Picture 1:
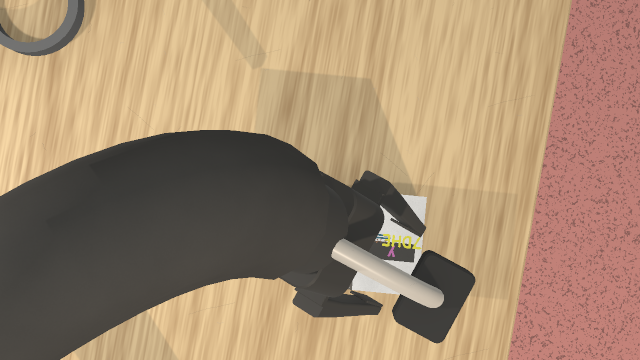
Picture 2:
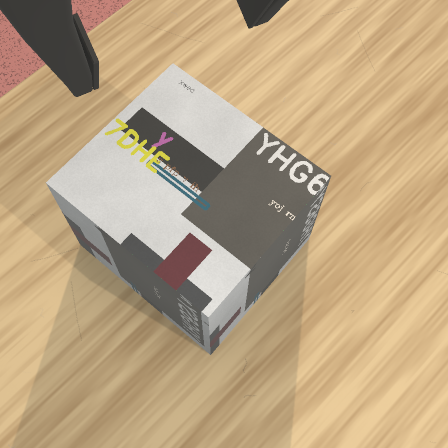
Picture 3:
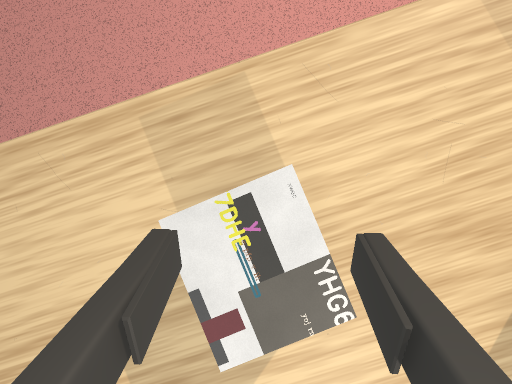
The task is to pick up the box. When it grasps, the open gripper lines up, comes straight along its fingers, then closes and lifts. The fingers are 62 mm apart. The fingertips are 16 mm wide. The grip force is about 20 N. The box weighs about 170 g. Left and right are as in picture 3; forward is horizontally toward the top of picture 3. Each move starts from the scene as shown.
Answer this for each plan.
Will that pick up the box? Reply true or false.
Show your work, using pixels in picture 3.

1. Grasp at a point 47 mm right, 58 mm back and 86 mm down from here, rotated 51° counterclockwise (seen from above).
Open fingertips: (307, 350) and (369, 278)
Their height above the table: 63 mm
Way in: clear.
The fingers overlap it by 15 mm from their tips.
They meet a corner or a slope.
That's too steep for friction to hold.
Answer: false

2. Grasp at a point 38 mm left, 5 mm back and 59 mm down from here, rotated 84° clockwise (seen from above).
Open fingertips: (193, 183) and (203, 292)
Their height above the table: 90 mm
Way in: clear.
Between the pads: nothing. They close 8 mm short of it.
Answer: false
